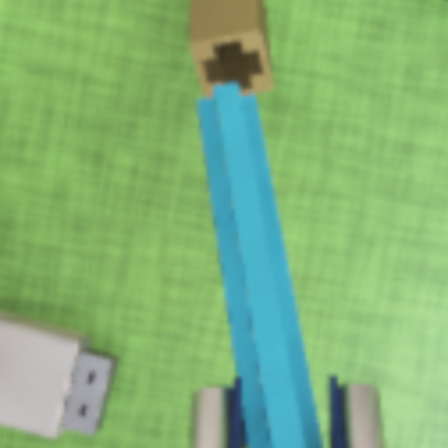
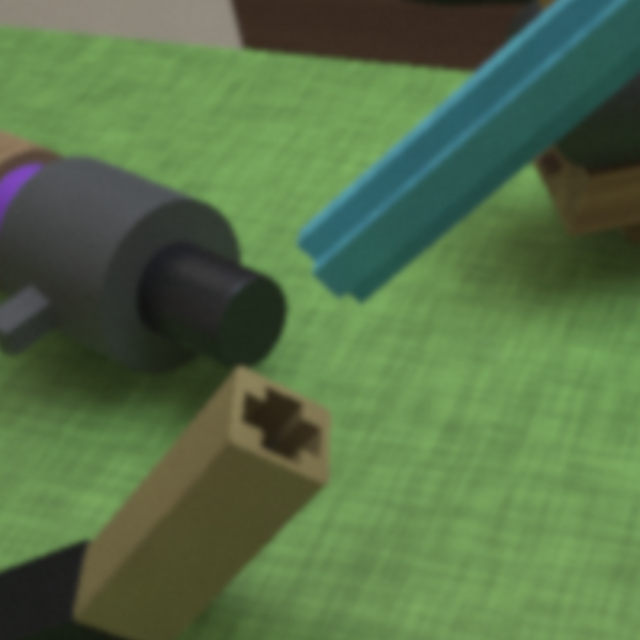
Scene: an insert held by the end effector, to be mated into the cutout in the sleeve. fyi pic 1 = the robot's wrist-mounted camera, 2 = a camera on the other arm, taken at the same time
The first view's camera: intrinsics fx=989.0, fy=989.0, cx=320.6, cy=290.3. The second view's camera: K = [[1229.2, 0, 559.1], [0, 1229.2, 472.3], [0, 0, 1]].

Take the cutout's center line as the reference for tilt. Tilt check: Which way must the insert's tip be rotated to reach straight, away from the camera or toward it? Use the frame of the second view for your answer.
The tip must be rotated 7° away from the camera.
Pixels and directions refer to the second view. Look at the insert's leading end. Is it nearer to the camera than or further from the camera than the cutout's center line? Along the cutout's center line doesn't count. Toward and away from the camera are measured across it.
nearer
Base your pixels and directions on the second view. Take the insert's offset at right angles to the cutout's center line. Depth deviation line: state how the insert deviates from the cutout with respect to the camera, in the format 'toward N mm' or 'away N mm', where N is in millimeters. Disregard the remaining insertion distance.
toward 4 mm
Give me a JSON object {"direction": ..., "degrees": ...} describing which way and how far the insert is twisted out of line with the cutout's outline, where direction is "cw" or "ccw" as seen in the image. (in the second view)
{"direction": "cw", "degrees": 11}
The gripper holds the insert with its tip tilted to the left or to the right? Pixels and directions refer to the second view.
The tip is tilted to the left.
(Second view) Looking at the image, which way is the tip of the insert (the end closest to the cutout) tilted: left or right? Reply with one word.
left
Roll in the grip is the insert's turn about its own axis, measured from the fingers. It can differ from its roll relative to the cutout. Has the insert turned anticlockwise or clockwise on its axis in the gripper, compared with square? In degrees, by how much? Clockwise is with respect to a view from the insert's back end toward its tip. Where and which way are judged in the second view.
clockwise, 3 deg
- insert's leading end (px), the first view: [226, 105]
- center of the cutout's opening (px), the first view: [232, 67]
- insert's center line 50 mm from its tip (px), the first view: [265, 334]
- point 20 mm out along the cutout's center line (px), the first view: [236, 125]
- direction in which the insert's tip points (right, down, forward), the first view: [-0.17, -0.81, 0.55]
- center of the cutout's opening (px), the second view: [282, 424]
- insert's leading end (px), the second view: [331, 267]
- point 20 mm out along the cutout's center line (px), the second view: [367, 331]
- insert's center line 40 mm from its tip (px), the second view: [585, 47]
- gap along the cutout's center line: 26 mm
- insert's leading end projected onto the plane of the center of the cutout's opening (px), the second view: [222, 396]
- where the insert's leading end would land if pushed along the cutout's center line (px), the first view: [223, 29]
